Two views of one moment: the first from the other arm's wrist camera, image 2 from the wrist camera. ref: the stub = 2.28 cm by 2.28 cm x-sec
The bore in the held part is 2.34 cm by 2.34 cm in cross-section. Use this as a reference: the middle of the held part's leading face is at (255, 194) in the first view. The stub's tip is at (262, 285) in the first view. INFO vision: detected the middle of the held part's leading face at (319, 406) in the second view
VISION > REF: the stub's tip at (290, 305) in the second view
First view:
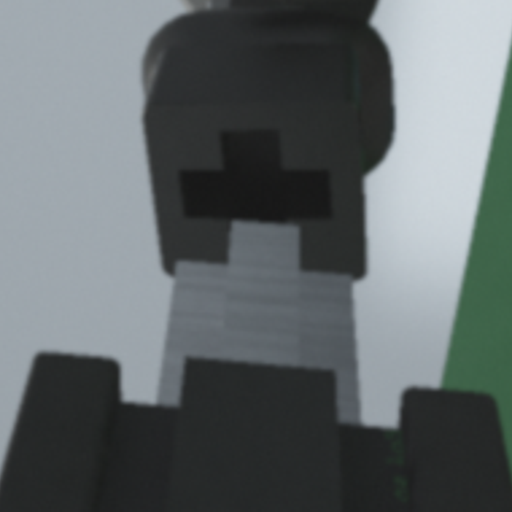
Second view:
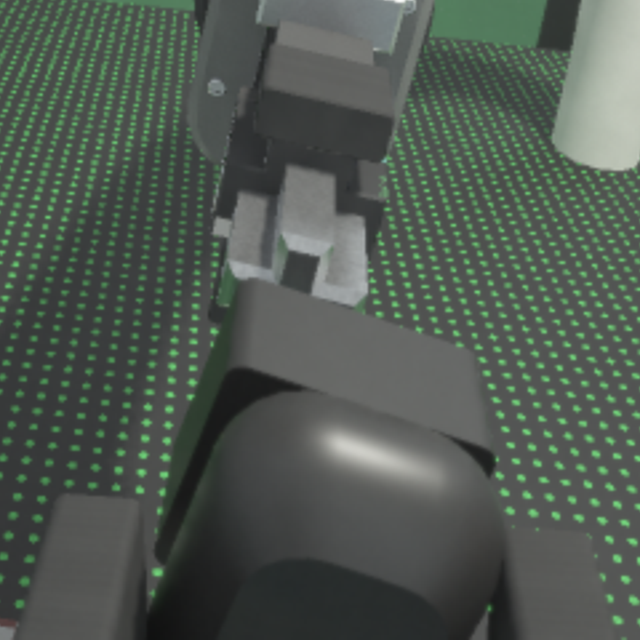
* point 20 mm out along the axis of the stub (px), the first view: (266, 191)
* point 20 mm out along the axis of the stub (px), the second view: (285, 385)

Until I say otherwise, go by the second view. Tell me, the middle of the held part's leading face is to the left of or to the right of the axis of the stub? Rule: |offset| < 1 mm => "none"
right

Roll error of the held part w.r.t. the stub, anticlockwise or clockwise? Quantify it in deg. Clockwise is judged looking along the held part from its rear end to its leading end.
clockwise, 7 deg

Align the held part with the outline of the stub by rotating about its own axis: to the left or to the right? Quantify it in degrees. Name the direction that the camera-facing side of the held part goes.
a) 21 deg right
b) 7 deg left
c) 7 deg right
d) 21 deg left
b
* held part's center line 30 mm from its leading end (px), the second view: (316, 594)
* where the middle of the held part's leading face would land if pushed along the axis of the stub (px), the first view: (248, 311)
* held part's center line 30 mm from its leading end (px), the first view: (267, 93)

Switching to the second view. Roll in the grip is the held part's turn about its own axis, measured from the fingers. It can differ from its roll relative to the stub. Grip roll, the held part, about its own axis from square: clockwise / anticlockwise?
clockwise
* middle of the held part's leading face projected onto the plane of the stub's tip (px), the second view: (321, 302)

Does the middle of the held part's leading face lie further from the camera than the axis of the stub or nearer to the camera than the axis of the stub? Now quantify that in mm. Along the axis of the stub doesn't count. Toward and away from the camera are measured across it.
nearer, 0.8 mm

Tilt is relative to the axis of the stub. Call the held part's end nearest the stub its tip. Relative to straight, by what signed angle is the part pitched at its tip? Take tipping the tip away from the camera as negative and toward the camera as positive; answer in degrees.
+2°

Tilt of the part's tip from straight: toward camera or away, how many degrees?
Toward, 2°
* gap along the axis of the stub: 25.0 mm
